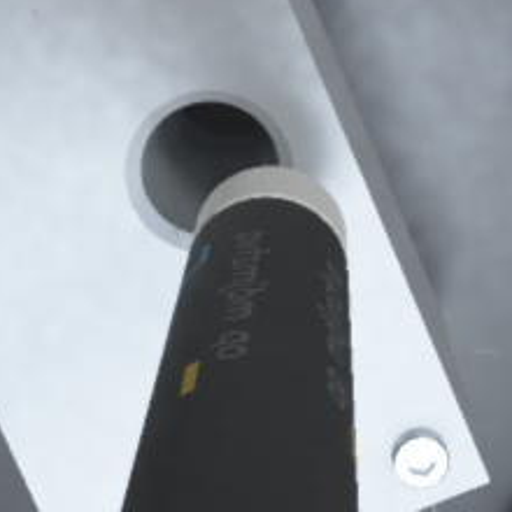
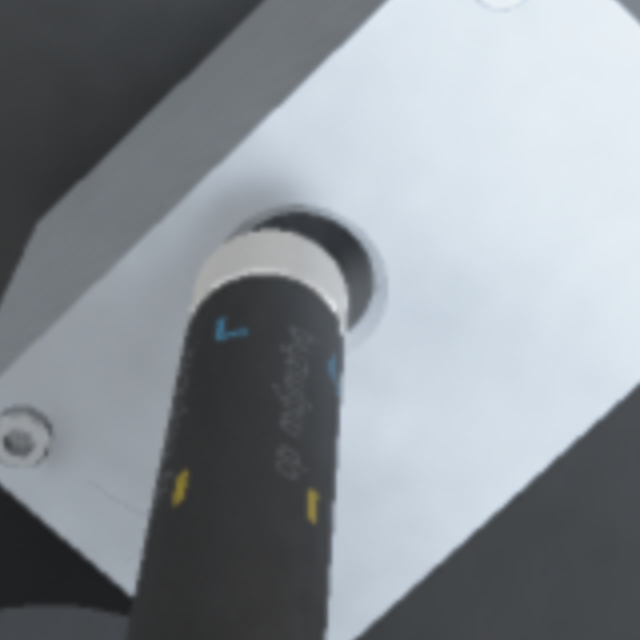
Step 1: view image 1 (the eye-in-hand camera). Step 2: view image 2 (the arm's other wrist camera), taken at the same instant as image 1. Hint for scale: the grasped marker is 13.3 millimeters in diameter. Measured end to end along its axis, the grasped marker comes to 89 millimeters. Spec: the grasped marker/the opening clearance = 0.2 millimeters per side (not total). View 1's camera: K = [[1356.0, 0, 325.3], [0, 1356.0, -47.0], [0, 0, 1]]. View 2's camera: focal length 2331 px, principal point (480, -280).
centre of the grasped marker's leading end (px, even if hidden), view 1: (271, 235)
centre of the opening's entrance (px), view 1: (209, 173)
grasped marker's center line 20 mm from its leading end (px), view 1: (260, 333)
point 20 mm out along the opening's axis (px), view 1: (194, 240)
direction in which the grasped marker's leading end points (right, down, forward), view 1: [0.00, -0.16, 0.99]
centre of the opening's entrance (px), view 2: (299, 286)
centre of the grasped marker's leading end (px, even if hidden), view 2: (271, 295)
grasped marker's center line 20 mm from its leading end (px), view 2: (255, 416)
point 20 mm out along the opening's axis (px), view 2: (278, 396)
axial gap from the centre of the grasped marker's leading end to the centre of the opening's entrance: 14.2 mm
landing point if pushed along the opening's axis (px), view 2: (287, 223)
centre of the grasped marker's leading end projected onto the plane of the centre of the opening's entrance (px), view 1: (273, 188)
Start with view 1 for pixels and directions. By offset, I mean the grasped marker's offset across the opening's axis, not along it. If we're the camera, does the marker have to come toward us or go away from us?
toward us
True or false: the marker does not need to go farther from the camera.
True
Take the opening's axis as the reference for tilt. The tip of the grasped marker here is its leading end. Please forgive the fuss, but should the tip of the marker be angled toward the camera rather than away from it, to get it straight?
No
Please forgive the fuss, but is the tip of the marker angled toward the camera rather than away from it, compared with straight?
Yes
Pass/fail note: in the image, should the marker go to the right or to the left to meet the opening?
To the left
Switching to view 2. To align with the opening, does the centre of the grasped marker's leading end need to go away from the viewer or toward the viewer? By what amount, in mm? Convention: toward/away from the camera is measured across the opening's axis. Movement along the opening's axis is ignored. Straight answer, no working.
6.1 mm away
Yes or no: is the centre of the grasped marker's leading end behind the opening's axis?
no
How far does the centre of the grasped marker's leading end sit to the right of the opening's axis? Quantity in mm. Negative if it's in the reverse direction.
-2.4
